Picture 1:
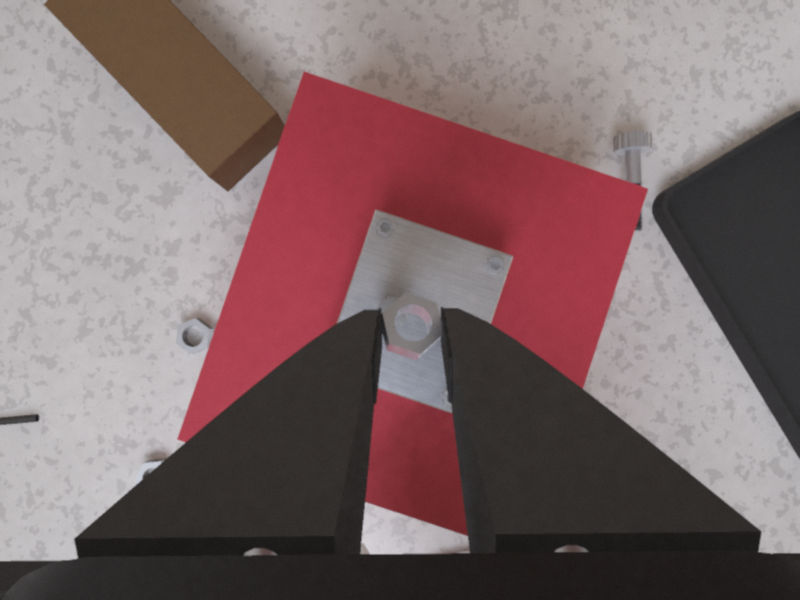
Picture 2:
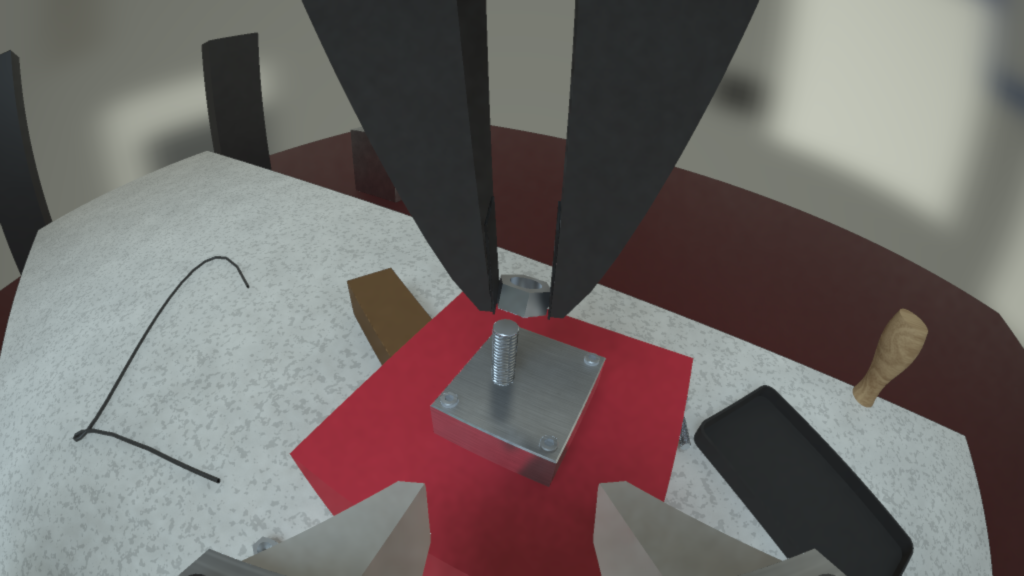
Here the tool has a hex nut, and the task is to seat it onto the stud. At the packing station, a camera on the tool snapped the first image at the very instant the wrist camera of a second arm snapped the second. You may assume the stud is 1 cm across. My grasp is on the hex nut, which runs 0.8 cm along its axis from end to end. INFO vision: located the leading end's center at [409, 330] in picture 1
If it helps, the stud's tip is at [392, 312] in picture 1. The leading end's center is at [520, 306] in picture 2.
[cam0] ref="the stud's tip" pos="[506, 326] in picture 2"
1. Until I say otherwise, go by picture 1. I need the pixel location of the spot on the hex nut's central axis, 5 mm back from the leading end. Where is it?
[411, 325]
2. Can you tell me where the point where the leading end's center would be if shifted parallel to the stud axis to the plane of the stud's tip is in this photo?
[407, 329]
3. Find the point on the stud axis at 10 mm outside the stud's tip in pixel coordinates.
[392, 312]
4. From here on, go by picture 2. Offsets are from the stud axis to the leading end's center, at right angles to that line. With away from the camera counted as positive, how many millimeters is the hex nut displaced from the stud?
-6 mm
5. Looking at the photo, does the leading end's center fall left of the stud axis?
no
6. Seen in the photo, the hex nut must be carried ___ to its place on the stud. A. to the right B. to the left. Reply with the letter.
B
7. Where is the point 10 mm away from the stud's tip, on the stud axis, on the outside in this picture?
[507, 305]
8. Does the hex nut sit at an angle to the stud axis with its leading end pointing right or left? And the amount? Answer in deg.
7° left
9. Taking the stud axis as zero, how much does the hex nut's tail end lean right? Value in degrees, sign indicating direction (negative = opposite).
7
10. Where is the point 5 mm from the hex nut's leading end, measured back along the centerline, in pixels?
[523, 292]
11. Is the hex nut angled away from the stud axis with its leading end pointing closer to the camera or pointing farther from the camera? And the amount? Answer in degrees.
16° closer
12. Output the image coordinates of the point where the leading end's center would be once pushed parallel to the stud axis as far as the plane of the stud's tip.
[517, 338]
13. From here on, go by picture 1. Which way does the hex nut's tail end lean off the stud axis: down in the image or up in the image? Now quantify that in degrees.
16° up
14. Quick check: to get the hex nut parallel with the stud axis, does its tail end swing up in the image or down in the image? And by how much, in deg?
16° down
